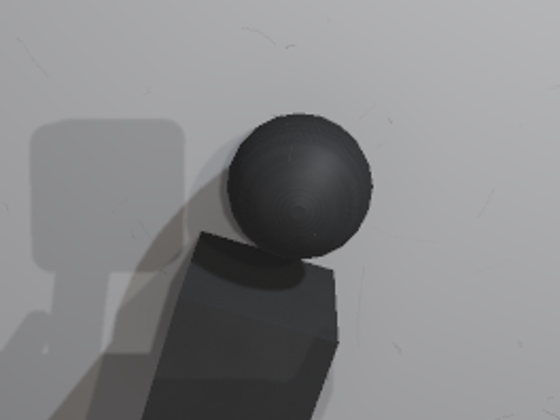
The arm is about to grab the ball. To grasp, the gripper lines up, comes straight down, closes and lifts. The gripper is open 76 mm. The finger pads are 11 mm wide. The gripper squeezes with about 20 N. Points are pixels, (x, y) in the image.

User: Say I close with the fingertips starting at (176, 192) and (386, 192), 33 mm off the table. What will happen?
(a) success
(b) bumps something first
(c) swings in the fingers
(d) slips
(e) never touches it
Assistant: a
